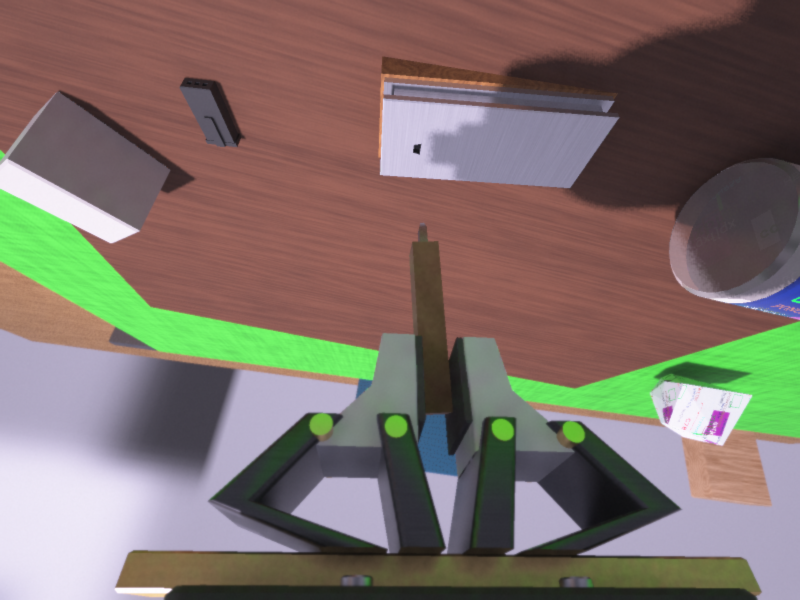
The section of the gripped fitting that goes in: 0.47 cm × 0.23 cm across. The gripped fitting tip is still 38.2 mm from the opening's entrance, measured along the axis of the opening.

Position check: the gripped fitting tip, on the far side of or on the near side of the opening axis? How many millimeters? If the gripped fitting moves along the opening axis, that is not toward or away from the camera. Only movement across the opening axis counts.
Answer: 6.6 mm to the near side
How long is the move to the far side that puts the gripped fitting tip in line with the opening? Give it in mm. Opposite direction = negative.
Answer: 6.6
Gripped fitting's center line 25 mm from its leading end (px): (426, 301)
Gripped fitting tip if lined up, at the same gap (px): (416, 236)
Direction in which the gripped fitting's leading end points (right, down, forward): [-0.04, -0.94, 0.33]
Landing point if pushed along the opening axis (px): (421, 134)
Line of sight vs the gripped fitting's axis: 60°
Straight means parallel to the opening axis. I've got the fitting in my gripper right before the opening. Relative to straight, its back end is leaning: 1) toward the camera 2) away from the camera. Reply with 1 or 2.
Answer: 2
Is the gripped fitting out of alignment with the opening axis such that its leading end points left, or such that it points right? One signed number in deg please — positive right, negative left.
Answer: -3
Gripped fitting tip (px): (421, 224)
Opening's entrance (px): (416, 149)
